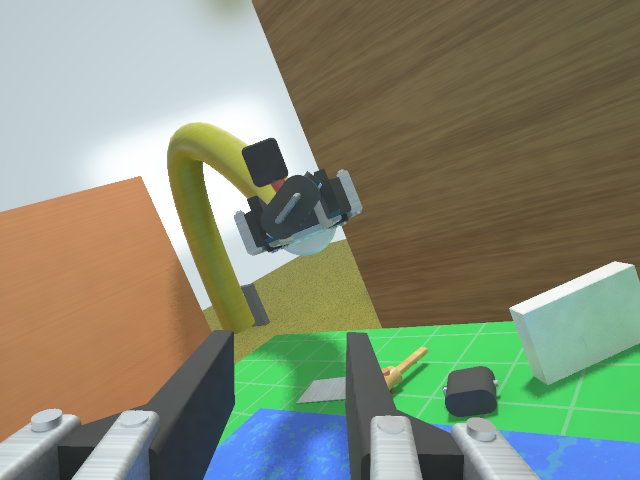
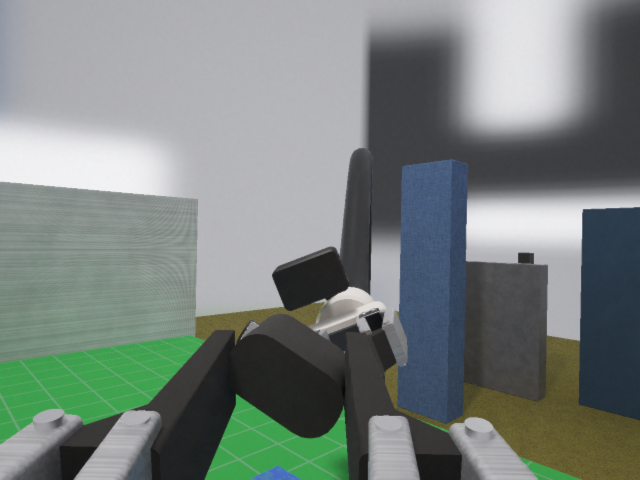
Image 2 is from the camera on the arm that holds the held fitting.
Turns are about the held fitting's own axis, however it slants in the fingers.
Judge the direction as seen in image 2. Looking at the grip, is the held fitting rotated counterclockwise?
no
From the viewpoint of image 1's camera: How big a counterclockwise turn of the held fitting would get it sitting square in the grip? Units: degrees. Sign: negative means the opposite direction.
-31.4
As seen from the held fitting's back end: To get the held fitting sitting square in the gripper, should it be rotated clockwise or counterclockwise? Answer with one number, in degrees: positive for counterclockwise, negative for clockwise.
31.4
